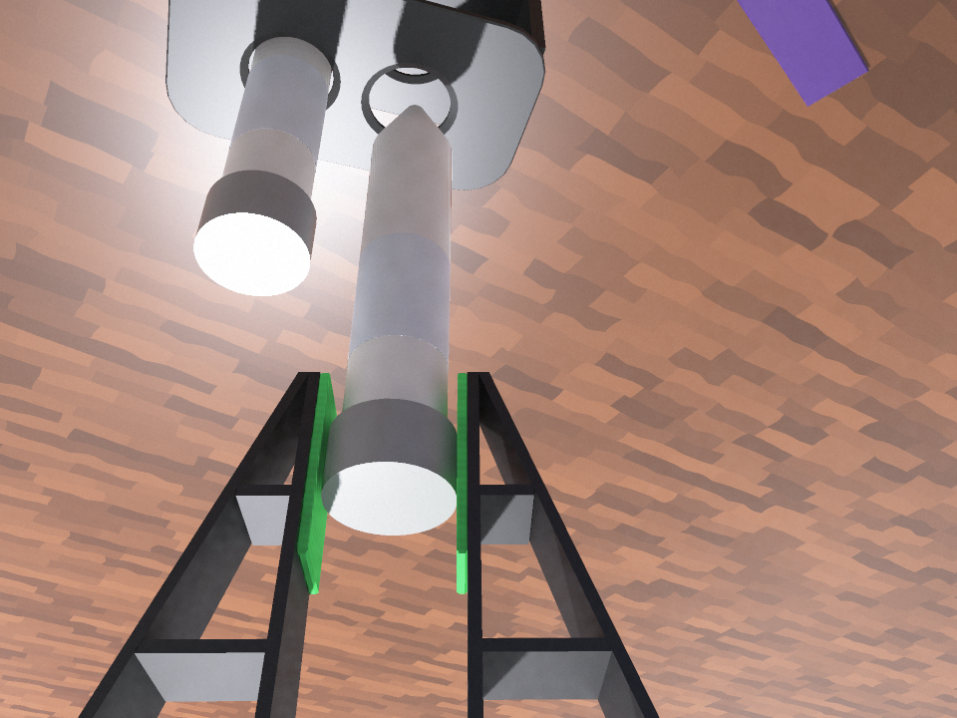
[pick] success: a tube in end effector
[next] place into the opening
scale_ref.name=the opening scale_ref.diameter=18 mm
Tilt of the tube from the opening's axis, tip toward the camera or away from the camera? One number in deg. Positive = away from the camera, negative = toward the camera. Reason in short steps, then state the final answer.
If it were straight, the tube would be seen about 35° from end-on
It's seen about 34° from end-on
Its tail end leans 35 - 34 = 1° toward the camera, so its tip points away from the camera
Answer: +1
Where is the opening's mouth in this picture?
[409, 105]
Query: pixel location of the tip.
[414, 113]
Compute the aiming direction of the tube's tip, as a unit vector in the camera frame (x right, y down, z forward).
[-0.01, -0.75, 0.66]
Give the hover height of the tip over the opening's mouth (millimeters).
2.3 mm
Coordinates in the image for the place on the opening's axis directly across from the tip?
[409, 112]
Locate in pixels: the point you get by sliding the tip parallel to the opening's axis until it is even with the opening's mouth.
[415, 106]
